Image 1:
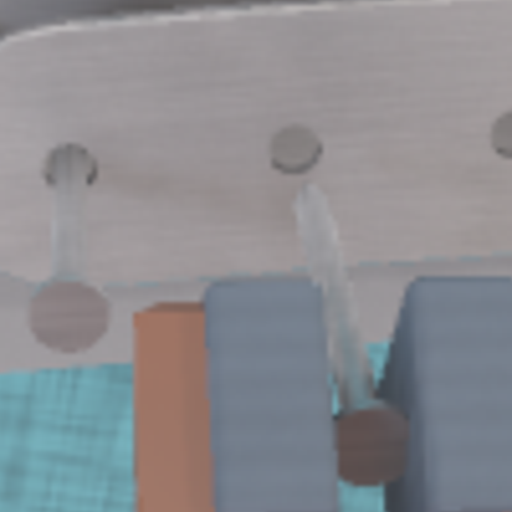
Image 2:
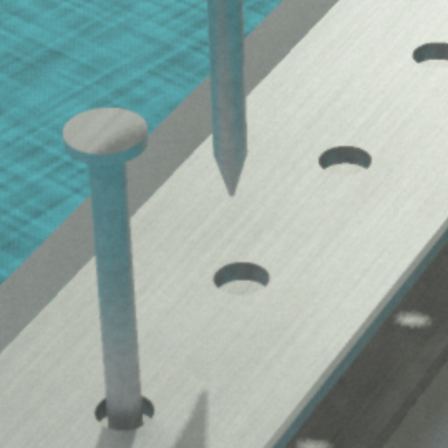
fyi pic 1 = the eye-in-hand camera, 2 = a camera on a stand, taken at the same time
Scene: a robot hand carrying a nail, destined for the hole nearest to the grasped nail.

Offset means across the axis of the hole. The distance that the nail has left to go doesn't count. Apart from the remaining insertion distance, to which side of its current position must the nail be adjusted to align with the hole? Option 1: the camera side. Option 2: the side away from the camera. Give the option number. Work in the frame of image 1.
2
